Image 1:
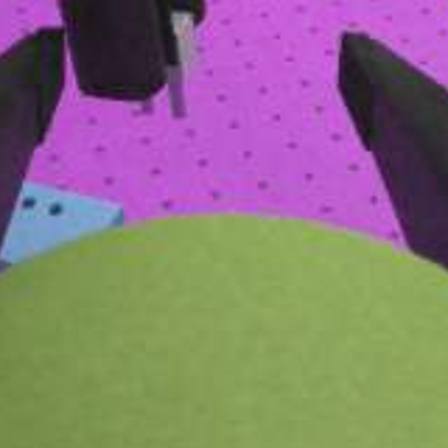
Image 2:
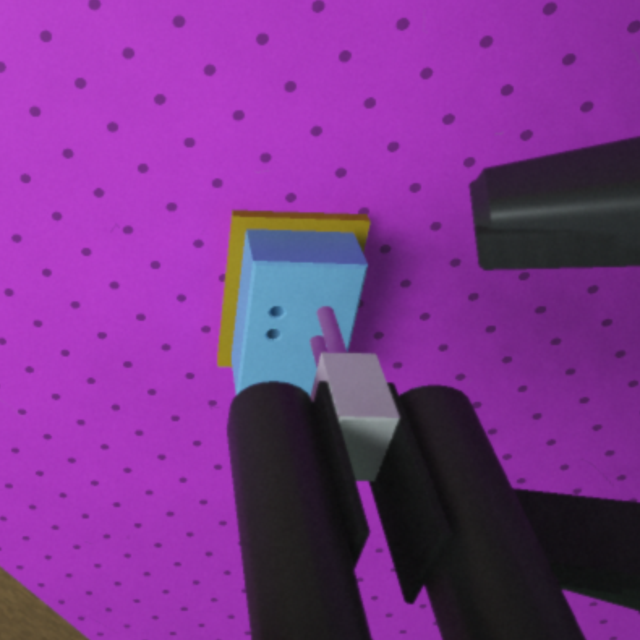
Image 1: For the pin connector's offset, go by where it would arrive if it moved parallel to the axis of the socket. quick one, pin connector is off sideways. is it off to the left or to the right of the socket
to the right
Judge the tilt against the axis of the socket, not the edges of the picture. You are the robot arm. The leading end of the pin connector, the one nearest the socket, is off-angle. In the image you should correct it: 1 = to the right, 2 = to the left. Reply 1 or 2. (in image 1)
2
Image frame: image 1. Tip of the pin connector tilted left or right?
Right
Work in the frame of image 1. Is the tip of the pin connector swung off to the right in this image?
Yes.
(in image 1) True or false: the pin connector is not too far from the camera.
True
